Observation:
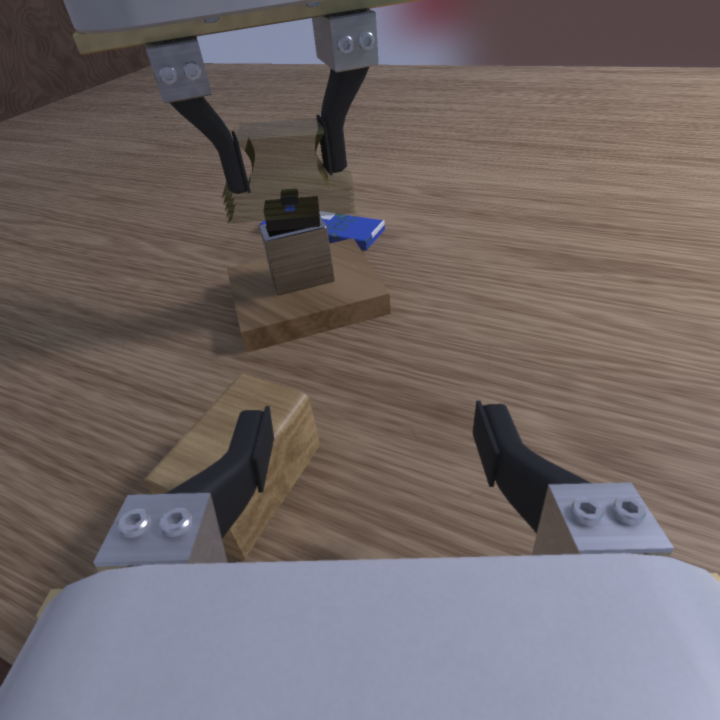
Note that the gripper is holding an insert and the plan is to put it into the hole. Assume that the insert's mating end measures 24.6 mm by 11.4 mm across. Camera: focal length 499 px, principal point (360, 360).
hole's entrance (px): (292, 225)
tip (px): (294, 223)
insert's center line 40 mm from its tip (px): (281, 134)
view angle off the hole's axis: 64°
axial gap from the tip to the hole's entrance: 6 mm
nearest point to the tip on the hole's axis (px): (290, 214)
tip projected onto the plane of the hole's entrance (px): (296, 235)
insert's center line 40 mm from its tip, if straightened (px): (276, 135)

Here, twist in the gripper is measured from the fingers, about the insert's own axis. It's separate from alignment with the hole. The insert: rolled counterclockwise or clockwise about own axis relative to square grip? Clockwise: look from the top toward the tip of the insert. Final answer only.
clockwise

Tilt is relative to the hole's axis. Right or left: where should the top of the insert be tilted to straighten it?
left

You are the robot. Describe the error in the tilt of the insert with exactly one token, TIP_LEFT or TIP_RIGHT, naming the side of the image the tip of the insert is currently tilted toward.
TIP_LEFT

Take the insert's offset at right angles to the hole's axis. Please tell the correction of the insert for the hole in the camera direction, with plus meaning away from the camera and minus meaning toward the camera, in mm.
+10 mm

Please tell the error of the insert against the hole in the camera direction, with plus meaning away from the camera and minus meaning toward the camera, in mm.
-10 mm

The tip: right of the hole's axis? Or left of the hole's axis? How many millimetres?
right, 1 mm

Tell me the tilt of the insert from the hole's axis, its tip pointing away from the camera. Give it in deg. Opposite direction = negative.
0

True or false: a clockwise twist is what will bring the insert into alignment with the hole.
False

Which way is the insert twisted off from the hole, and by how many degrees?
Clockwise, 13°

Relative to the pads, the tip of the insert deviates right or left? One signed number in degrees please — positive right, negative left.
-3
